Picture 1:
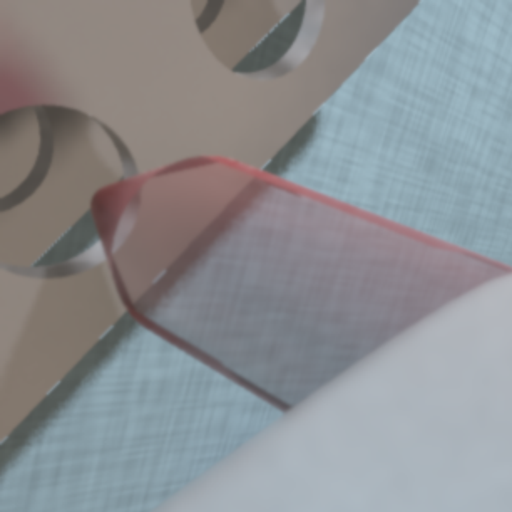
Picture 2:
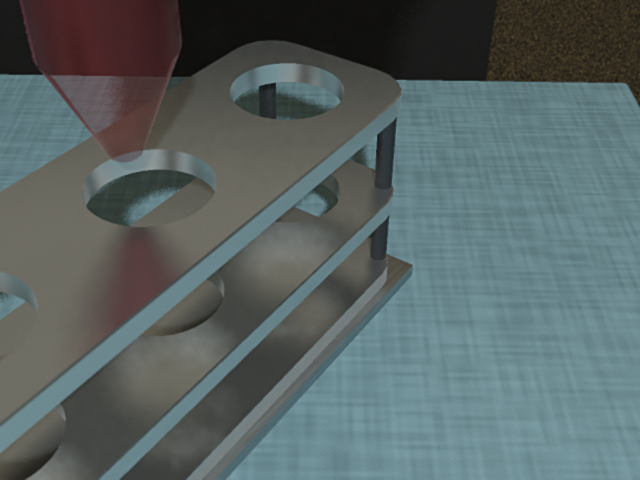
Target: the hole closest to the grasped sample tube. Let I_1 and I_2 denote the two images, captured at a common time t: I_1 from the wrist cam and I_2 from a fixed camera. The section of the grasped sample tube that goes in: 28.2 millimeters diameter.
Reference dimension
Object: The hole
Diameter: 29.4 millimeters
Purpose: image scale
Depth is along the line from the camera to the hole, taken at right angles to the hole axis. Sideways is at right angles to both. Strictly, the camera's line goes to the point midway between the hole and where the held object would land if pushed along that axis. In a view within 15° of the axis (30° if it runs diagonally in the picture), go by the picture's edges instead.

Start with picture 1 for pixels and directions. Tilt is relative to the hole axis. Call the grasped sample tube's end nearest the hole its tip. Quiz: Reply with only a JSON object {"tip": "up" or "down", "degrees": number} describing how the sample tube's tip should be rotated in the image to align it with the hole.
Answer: {"tip": "up", "degrees": 3}
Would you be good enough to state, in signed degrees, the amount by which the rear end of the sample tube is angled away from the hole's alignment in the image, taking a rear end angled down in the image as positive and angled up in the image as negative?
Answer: -3°
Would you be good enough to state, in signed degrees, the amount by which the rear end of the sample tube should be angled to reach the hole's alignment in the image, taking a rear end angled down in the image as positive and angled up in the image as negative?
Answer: +3°
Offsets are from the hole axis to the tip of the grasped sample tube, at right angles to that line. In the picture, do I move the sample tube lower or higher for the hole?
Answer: Move it lower in the picture.
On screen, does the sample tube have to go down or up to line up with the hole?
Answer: Down
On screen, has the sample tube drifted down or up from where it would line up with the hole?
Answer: Up
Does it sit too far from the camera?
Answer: Yes.
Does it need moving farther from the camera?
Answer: No.
